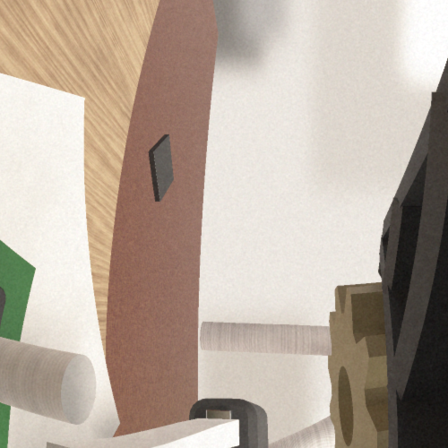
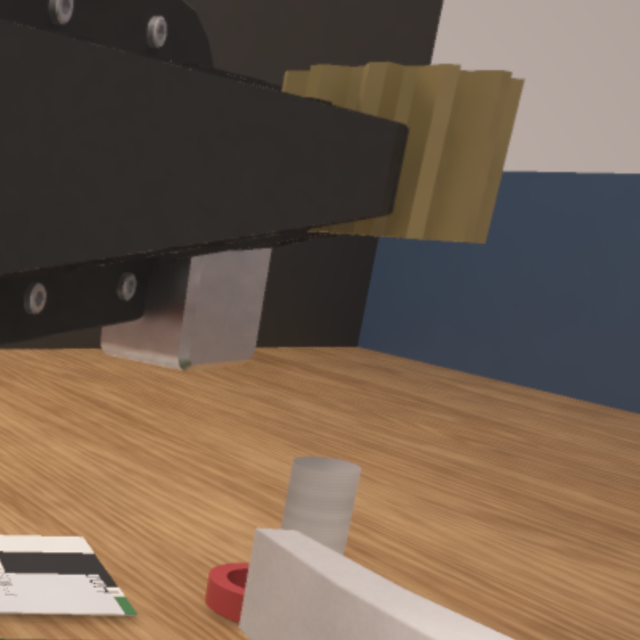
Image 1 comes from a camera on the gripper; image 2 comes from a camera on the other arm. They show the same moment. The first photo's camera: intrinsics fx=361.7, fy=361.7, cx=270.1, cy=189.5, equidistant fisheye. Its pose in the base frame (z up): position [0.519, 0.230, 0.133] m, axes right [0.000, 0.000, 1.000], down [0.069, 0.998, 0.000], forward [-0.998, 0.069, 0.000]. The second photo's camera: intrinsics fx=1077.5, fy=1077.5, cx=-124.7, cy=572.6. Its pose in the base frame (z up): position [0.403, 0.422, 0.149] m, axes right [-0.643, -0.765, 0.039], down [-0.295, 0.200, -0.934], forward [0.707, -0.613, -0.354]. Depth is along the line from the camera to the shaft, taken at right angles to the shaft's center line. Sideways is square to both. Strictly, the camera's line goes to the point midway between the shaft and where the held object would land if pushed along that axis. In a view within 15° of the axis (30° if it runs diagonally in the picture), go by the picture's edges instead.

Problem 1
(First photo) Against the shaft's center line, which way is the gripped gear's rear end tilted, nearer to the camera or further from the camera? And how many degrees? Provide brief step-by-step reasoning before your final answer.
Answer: If it were straight, the gripped gear would be seen about 101° from end-on
It's seen about 99° from end-on
Its rear end leans 101 - 99 = 2° nearer to the camera, so its leading end points further from the camera
Final answer: nearer, 2°
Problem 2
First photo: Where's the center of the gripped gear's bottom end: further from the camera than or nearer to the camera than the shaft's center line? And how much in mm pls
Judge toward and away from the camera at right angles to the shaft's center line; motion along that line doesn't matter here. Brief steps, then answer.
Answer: The first photo: leading end at [344, 406], shaft at [80, 389]
The second photo: leading end at [367, 235], shaft at [326, 464]
Let g be the gap along the axis, d the offset away from the first photo's camera, and s the offset downward in the first photo
s ≈ 0.0 mm
In the first photo it looks 29.9 mm out along the axis: 0.88 g + 0.48 d = 29.9
In the second photo it looks 34.0 mm out along the axis: 0.97 g - 0.2 d - 0.1 s = 34.0
Solving: g = 34.8 mm, d = -1.4 mm
Final answer: nearer, 1.4 mm
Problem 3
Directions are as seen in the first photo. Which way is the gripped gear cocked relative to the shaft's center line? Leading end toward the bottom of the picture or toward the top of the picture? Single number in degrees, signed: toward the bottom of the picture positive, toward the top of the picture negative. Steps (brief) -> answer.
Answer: Leading end at [344, 406]
10 mm back along its center line: [421, 394]
If it were straight, that would be at [420, 397]
The difference has a component of 2.3 px toward the top of the picture
At about 7.43 px/mm, that's 2.3 / 7.43 = 0.3 mm
Its rear end leans asin(0.3 / 10) = 2° that way, so its leading end points toward the bottom of the picture
Final answer: 2
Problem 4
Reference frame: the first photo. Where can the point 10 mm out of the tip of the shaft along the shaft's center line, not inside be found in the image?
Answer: [147, 401]
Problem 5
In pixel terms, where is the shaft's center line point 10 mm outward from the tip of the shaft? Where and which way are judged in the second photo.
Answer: [338, 401]
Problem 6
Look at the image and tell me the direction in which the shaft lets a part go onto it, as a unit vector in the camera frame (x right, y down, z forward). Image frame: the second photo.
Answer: [-0.04, 0.93, 0.35]
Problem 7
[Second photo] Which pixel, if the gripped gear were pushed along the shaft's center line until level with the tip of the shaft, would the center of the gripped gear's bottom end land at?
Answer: [323, 462]
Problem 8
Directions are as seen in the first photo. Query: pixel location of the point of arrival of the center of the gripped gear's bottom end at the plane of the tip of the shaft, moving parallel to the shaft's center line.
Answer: [76, 389]
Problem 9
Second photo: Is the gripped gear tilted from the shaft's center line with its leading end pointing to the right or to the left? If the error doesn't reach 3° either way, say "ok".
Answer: ok
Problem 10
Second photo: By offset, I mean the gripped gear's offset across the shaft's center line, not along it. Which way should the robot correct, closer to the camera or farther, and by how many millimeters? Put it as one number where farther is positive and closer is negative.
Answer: -1.0 mm
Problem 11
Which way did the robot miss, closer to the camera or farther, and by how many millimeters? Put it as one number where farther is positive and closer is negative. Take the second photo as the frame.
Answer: +1.0 mm
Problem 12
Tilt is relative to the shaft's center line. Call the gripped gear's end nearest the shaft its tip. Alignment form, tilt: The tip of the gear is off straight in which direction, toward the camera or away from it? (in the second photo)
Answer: The tip is off straight by 2° toward the camera.
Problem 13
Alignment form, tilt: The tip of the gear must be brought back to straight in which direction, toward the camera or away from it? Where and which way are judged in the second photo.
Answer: The tip must be brought back 2° away from the camera.
